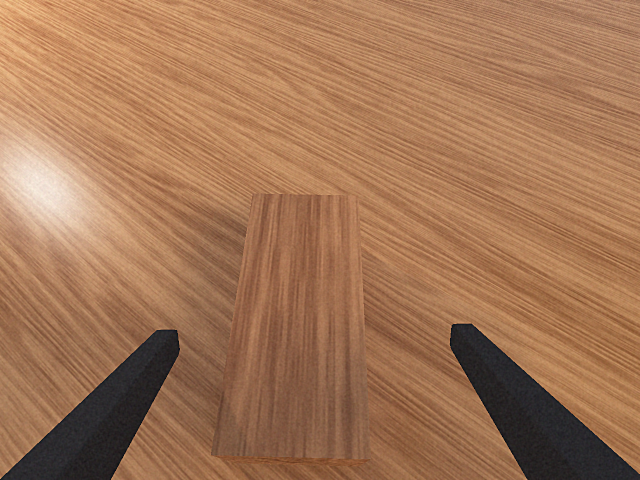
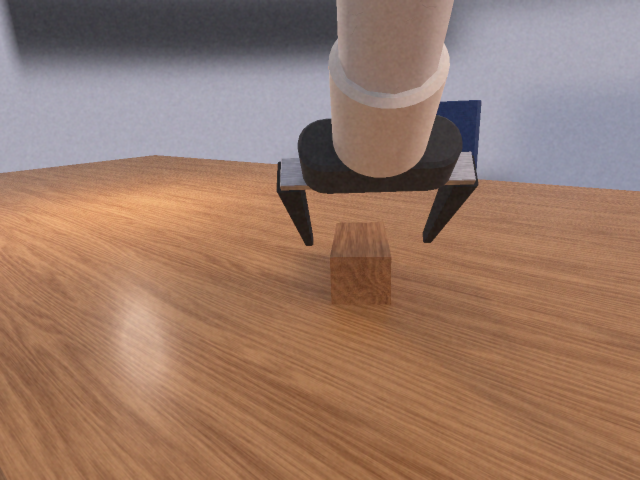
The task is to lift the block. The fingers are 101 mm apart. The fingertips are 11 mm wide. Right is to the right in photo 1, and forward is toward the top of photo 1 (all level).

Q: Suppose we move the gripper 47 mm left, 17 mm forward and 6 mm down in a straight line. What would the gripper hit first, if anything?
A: The block
